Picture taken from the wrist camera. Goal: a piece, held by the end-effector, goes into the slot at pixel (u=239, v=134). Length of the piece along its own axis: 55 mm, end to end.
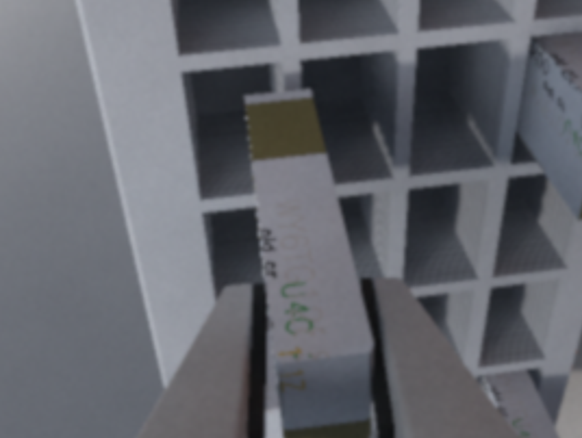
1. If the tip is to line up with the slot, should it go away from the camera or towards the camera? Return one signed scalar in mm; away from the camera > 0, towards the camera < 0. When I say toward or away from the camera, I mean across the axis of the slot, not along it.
0.4

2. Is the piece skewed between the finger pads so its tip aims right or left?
Left

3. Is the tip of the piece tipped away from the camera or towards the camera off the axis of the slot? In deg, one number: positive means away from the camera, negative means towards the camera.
-3

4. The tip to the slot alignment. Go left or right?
Left

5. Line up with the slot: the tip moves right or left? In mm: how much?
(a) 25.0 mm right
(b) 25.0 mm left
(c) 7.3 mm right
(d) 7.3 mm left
d
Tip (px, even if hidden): (281, 142)
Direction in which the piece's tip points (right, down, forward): [-0.10, -0.62, 0.78]
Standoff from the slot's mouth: 5.3 mm
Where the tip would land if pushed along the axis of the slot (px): (277, 126)
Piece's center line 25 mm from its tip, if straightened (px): (300, 232)
